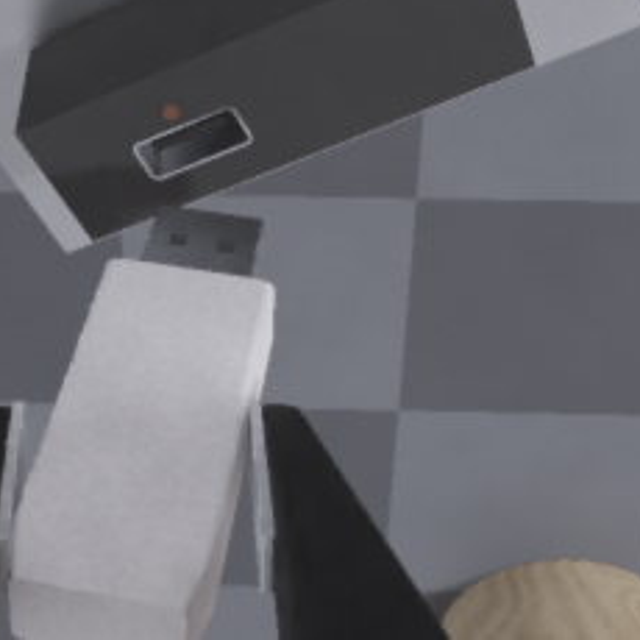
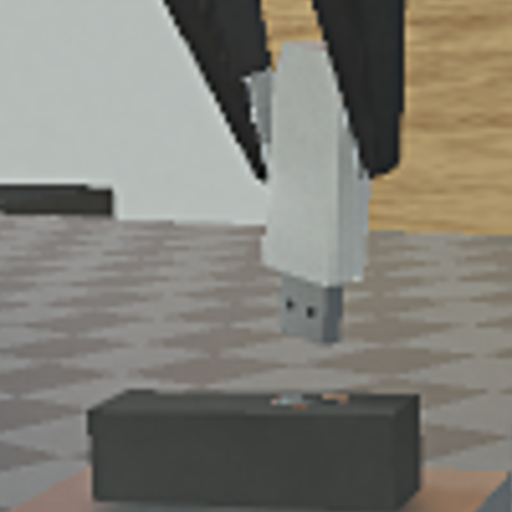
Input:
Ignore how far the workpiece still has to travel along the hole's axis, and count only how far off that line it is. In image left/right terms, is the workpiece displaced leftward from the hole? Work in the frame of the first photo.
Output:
No
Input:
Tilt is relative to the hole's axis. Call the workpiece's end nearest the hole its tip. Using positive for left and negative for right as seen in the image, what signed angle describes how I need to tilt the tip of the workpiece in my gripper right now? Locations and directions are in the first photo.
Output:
10.4°
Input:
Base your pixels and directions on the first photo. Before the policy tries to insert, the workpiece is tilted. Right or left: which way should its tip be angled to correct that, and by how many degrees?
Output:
Left, 10.4 degrees
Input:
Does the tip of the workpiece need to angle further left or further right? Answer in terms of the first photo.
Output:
Further left
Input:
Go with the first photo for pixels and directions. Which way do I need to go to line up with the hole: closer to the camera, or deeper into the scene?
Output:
Closer to the camera.
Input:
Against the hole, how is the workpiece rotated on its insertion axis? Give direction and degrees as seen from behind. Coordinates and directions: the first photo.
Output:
Clockwise 28.4°
